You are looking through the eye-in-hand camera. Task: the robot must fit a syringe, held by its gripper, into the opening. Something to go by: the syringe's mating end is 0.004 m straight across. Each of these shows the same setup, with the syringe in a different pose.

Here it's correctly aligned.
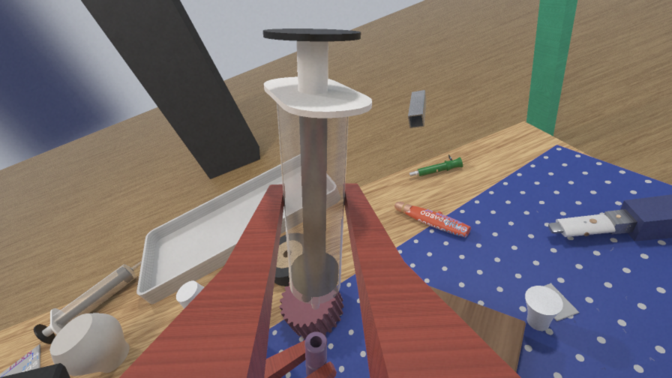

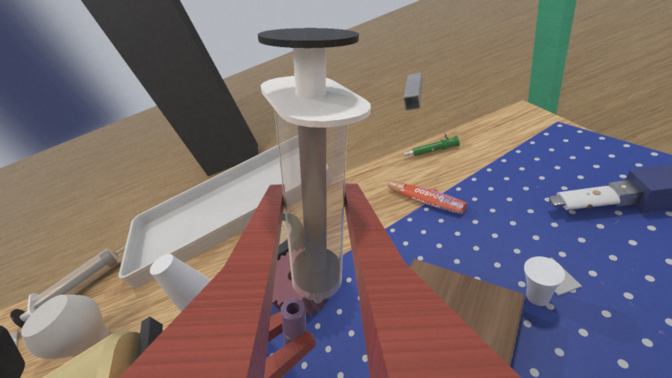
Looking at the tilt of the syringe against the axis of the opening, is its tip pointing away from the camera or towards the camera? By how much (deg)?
3.3° away
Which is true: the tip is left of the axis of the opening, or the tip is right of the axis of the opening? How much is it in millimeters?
10.9 mm right
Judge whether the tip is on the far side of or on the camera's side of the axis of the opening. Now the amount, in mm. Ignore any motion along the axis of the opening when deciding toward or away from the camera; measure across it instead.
2.9 mm to the far side
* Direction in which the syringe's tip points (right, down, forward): [0.00, 0.84, 0.55]

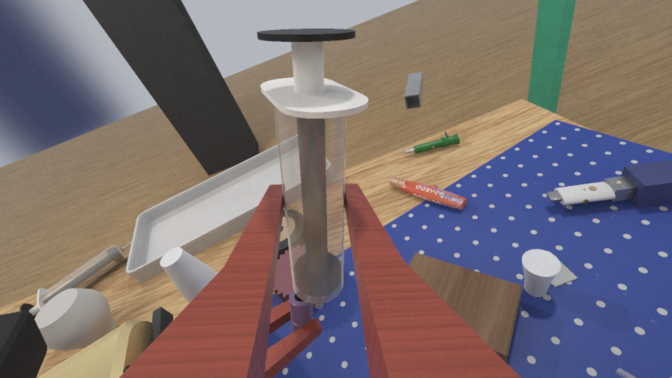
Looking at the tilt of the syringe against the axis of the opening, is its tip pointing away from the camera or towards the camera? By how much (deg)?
0.1° away
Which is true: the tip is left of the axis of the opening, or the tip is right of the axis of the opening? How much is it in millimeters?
8.1 mm right
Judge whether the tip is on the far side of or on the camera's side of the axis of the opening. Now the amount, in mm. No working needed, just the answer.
6.5 mm to the camera's side
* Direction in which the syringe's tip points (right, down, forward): [0.01, 0.87, 0.50]

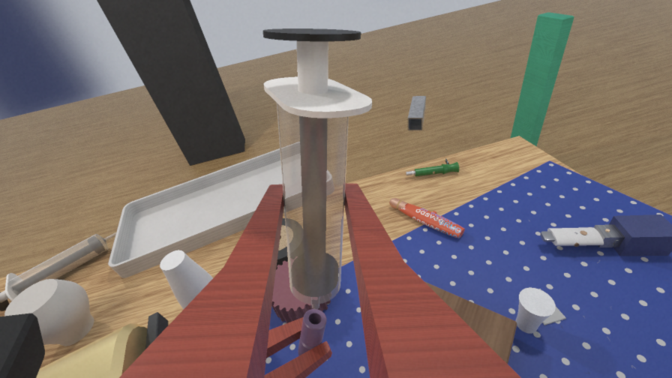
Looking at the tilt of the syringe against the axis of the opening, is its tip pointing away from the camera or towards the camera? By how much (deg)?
1.7° away
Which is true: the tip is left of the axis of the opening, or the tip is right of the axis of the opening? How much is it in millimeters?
0.8 mm left
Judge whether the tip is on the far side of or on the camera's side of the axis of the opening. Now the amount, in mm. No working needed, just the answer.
1.0 mm to the camera's side
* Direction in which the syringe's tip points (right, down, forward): [-0.02, 0.87, 0.50]

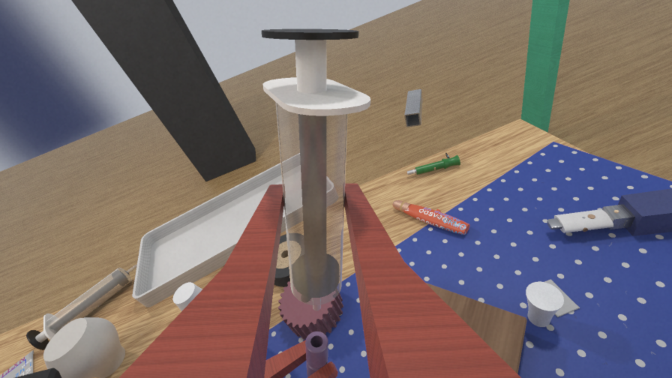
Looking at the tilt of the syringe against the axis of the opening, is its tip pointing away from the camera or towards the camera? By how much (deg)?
0.5° towards
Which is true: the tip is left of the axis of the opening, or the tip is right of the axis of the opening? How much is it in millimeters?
0.2 mm right
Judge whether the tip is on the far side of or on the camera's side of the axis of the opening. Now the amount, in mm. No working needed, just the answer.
0.5 mm to the far side
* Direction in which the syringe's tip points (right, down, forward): [-0.01, 0.87, 0.48]

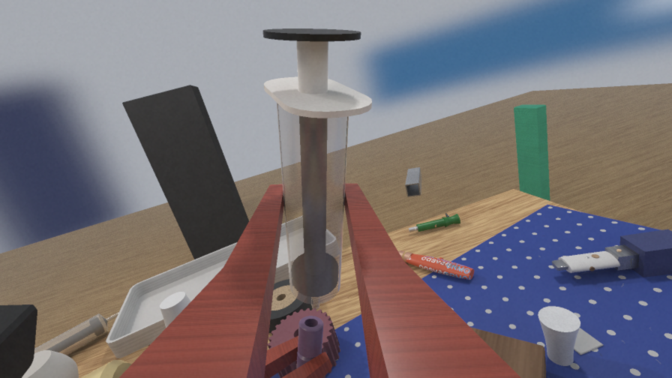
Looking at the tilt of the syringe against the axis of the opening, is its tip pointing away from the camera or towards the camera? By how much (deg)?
20.7° away
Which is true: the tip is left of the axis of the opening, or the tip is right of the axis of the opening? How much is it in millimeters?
1.4 mm right
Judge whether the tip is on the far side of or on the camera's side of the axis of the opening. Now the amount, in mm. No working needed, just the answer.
1.1 mm to the far side
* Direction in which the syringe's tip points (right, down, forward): [-0.02, 0.87, 0.50]

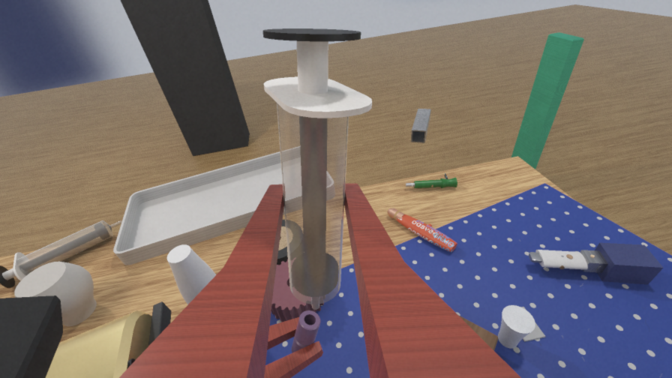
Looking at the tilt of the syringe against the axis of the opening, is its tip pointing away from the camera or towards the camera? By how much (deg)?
2.6° away
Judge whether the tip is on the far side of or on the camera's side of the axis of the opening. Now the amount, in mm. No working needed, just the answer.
7.8 mm to the camera's side
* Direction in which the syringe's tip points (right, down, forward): [-0.02, 0.87, 0.50]

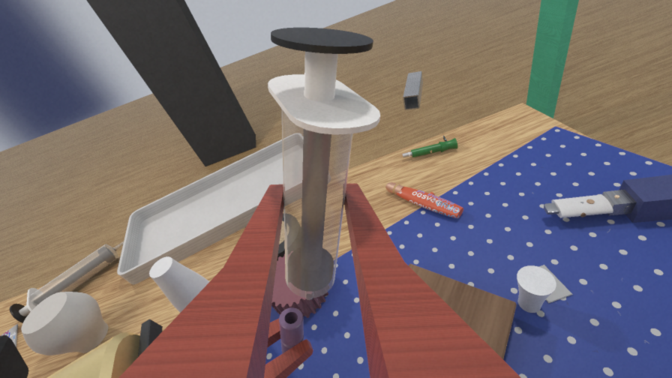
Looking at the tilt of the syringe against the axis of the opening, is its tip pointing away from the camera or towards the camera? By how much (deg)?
3.6° away
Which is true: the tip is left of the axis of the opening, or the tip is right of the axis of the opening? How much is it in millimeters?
8.3 mm right
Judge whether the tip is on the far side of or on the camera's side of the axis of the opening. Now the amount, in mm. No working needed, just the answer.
5.1 mm to the far side
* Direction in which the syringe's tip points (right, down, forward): [-0.07, 0.82, 0.57]
